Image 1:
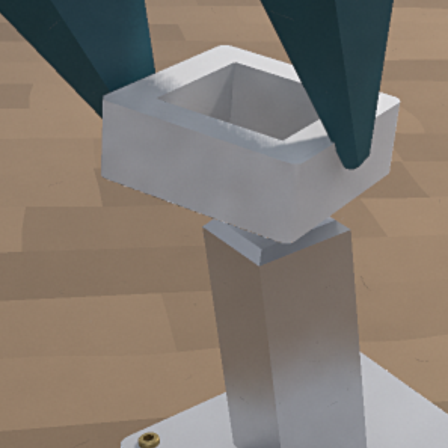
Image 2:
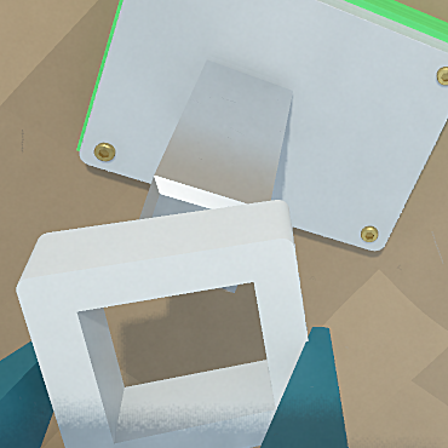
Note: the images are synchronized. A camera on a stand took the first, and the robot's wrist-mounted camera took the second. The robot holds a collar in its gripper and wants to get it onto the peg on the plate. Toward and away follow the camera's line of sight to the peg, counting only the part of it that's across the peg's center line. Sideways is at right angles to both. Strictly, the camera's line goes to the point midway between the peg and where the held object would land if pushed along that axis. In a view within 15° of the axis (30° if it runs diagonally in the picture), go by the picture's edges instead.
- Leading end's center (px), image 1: [250, 174]
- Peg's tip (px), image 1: [274, 218]
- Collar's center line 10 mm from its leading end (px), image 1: [255, 123]
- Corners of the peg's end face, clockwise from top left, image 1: [215, 217], [287, 190], [335, 220], [261, 249]
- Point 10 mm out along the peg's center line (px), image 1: [269, 171]
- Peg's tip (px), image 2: [194, 243]
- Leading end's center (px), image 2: [187, 314]
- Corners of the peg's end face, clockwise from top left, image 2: [159, 193], [253, 221], [225, 289], [135, 264]
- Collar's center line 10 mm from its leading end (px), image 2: [184, 346]
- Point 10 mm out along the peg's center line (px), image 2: [183, 276]
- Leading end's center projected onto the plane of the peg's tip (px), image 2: [200, 271]
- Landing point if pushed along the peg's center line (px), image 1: [257, 233]

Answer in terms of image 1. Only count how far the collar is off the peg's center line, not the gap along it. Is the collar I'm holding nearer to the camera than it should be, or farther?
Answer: It's nearer than it should be.

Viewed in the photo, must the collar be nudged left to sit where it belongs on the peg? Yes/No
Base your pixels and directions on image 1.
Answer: No

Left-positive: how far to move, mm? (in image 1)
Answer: -3.6 mm

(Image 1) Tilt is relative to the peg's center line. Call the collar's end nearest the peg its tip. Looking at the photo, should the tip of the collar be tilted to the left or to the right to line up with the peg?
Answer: To the right.

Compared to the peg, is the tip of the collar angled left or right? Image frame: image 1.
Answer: Left.

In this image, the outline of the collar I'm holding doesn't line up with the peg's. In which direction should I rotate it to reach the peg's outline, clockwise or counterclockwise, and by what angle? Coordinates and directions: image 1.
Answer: Clockwise, 26°.

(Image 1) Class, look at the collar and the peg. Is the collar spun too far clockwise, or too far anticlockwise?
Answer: anticlockwise

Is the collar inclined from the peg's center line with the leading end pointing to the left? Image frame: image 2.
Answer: Yes

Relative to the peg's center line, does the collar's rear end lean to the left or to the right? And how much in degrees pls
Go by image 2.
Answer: 6 degrees right
